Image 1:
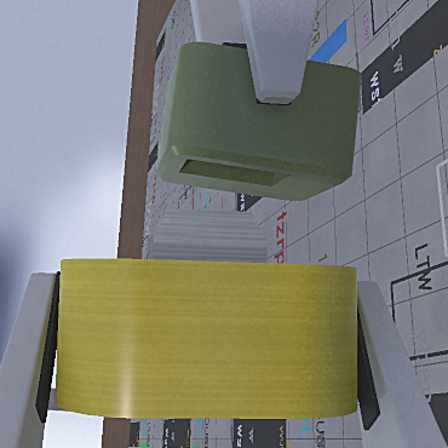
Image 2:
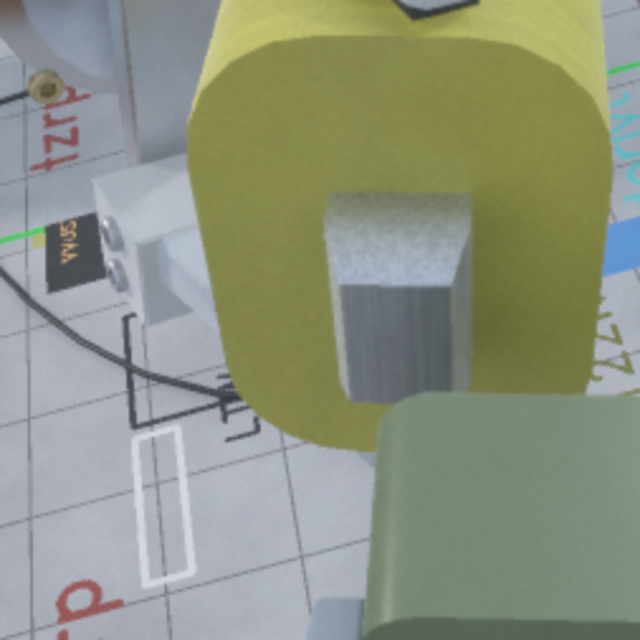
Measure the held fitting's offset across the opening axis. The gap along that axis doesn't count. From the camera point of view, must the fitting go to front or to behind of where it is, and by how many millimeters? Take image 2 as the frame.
To behind, 7 mm
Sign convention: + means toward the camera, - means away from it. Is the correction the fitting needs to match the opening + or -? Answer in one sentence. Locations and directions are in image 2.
The correction is -.
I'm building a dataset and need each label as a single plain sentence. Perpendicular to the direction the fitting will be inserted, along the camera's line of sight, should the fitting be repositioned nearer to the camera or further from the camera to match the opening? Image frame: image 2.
It should be repositioned further from the camera.
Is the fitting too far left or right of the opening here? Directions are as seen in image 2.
left
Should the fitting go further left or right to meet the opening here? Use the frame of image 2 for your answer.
right
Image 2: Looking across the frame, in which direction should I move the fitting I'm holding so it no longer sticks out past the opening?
To the right.
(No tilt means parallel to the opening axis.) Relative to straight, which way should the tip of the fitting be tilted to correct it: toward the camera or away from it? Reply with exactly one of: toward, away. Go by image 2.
away
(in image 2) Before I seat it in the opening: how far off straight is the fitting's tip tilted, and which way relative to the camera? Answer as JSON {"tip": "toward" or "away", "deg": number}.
{"tip": "toward", "deg": 6}
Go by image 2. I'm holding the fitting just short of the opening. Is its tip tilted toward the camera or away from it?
Toward the camera.
